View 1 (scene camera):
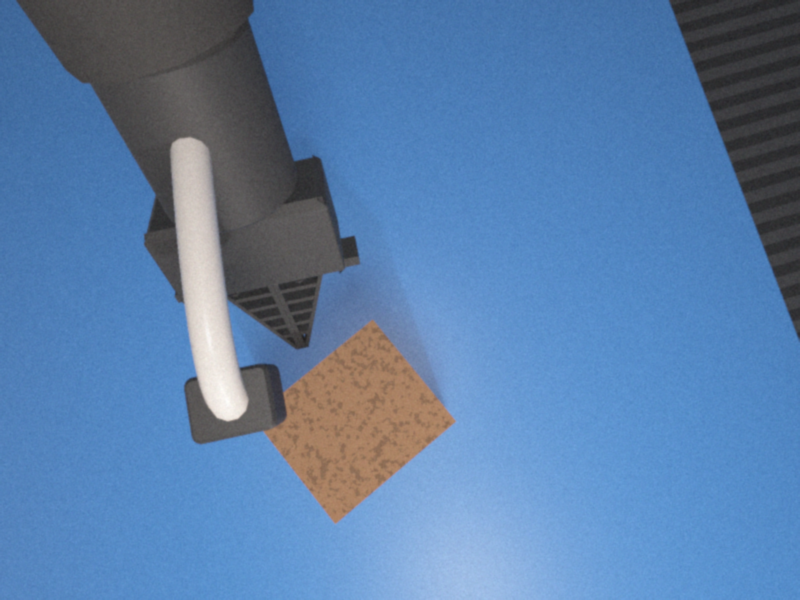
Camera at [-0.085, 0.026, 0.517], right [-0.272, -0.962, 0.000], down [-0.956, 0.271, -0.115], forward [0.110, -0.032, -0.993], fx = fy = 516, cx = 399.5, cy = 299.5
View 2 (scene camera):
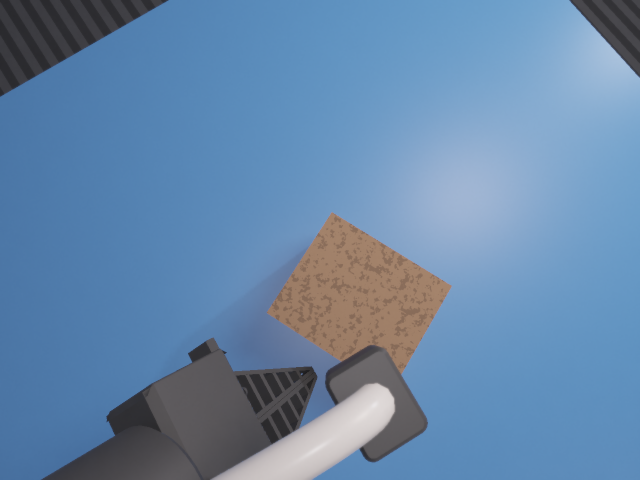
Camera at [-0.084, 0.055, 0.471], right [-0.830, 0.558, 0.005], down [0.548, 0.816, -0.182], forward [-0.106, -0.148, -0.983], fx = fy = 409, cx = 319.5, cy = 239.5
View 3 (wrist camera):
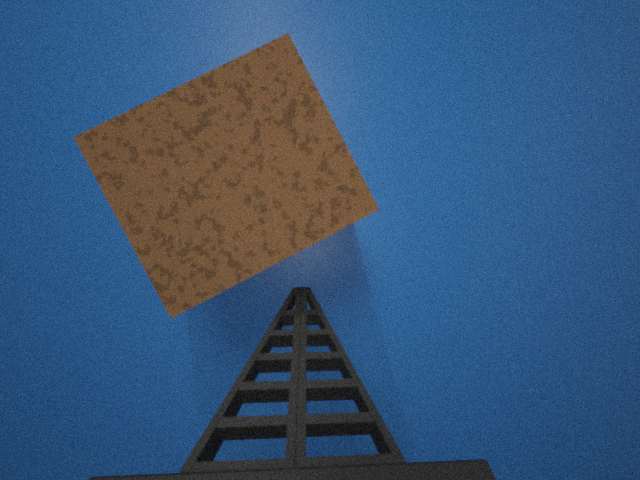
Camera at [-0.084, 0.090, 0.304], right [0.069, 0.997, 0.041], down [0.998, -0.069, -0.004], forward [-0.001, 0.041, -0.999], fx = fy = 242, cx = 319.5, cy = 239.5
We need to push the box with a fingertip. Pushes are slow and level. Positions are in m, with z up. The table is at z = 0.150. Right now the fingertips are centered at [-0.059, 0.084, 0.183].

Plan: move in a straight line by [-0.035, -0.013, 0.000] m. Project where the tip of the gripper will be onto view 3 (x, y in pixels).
[270, 224]

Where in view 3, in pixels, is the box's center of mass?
[249, 190]

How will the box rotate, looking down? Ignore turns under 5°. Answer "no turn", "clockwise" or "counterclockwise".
no turn
